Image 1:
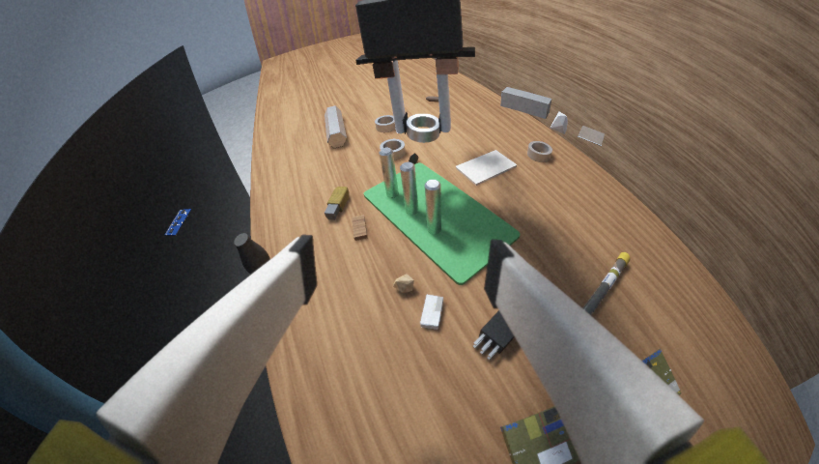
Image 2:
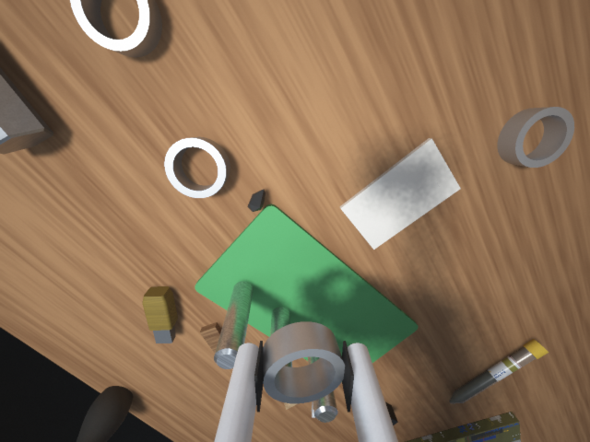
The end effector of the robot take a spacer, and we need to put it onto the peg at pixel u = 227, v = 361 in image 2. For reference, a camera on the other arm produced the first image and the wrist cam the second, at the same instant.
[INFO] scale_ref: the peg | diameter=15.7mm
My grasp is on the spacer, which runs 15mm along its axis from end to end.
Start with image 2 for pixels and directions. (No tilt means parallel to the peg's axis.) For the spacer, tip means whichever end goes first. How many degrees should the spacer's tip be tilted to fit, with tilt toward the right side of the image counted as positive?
5°

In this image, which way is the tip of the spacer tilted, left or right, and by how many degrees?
Left, 5 degrees

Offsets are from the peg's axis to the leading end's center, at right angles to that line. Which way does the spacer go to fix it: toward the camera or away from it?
Away from the camera, 24 mm.

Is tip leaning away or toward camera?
toward

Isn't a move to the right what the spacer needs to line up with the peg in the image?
No

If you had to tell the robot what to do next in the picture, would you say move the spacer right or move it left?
I'd say move it left.

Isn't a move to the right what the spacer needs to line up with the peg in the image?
No
